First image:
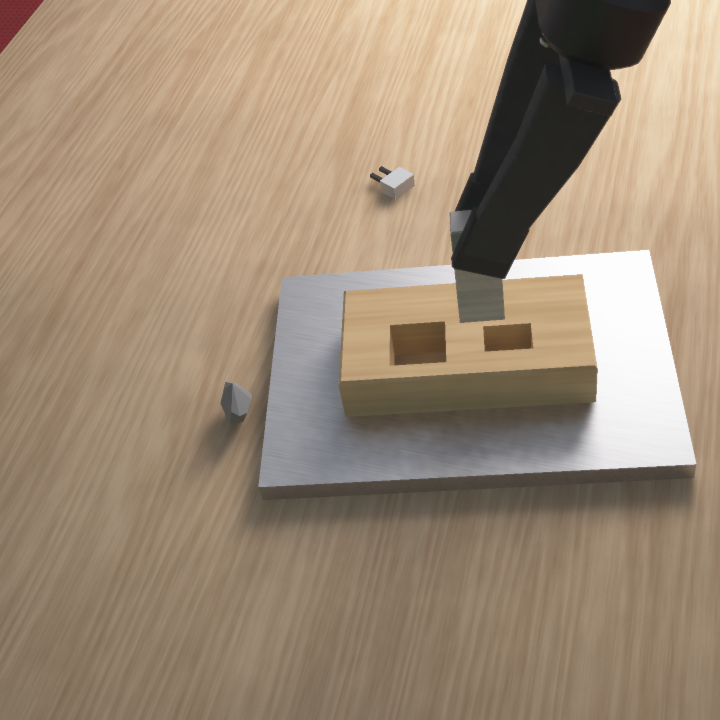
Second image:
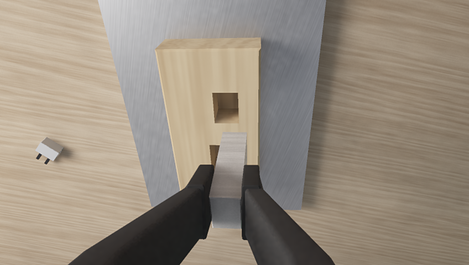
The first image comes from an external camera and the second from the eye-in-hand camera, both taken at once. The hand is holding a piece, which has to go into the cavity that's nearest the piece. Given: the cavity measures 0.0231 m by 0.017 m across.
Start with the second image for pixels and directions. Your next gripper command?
Move the piece 9.6 mm left and 10.3 mm toward the camera. Then guide it straight in.
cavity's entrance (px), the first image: [507, 337]
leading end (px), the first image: [481, 311]
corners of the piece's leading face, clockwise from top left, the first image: [460, 302], [502, 299], [503, 319], [460, 323]
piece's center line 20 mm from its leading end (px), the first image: [479, 279]
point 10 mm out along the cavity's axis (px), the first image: [507, 322]
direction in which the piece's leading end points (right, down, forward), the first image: [0.14, 0.68, 0.72]
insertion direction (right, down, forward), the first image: [0.13, 0.67, 0.73]
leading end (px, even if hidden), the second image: [235, 145]
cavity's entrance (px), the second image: [225, 108]
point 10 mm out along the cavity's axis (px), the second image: [224, 115]
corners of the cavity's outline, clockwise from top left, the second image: [212, 92], [238, 92], [239, 123], [214, 123]
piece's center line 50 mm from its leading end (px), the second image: [227, 207]
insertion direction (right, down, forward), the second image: [0.06, -0.53, 0.85]
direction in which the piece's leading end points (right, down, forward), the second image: [0.08, -0.54, 0.84]
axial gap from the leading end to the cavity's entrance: 26.7 mm
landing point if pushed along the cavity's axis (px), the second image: [237, 123]
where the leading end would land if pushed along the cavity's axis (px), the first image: [484, 350]
